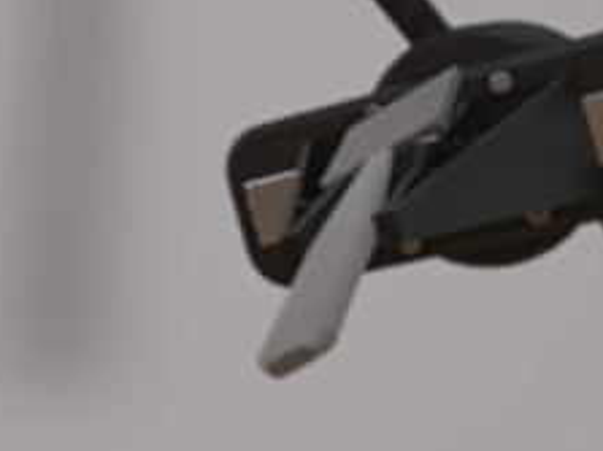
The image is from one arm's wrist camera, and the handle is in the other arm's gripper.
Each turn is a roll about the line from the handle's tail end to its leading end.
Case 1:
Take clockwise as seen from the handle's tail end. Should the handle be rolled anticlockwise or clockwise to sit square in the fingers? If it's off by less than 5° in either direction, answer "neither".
Anticlockwise
